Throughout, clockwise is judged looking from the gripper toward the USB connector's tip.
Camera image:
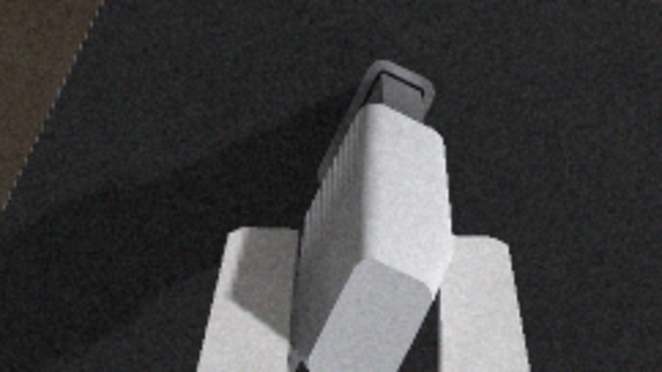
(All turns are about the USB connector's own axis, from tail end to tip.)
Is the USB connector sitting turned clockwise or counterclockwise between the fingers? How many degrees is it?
Clockwise, 24.4°
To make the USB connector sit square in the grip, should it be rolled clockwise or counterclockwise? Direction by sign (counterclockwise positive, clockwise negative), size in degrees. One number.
+24.4
